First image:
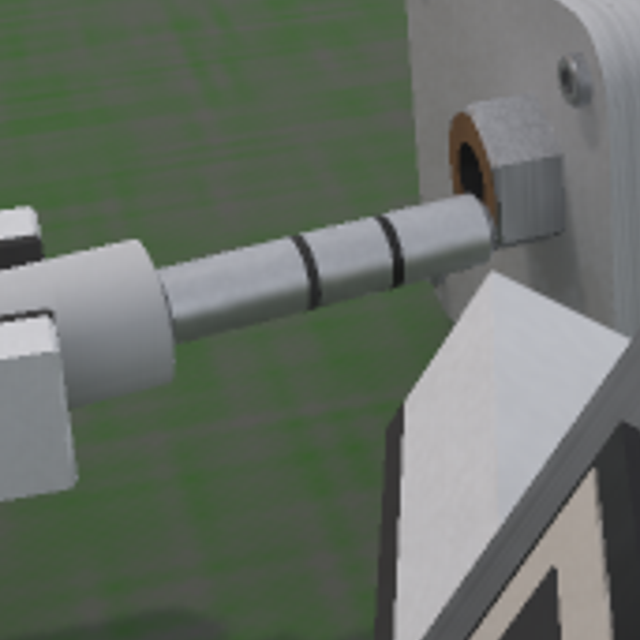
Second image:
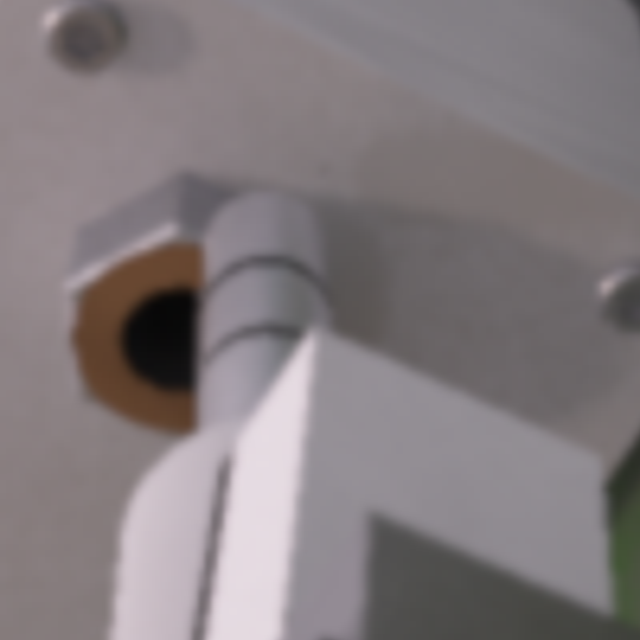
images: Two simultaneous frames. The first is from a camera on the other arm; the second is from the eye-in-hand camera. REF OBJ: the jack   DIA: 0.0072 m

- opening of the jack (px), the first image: [472, 180]
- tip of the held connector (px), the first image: [485, 226]
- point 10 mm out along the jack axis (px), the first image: [366, 200]
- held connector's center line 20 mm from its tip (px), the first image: [267, 281]
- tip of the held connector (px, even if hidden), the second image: [264, 238]
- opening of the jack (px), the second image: [182, 340]
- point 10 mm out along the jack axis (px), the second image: [167, 444]
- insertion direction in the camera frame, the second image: [-0.06, -0.37, 0.93]
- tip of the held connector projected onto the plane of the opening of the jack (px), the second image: [265, 219]
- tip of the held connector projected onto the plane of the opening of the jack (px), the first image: [507, 222]

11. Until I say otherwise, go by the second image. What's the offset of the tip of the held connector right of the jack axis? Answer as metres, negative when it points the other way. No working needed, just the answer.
0.0038

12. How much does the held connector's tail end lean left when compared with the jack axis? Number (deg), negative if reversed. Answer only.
-2

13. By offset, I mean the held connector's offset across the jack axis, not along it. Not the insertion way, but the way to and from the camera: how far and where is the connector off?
8.2 mm too close to the camera

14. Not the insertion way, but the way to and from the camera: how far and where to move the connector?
8.2 mm farther from the camera

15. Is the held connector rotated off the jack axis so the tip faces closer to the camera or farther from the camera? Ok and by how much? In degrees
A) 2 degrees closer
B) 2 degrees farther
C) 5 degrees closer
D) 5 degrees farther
D

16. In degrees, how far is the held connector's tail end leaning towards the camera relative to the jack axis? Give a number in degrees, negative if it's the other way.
5

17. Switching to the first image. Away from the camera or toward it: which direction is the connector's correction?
Away from the camera.
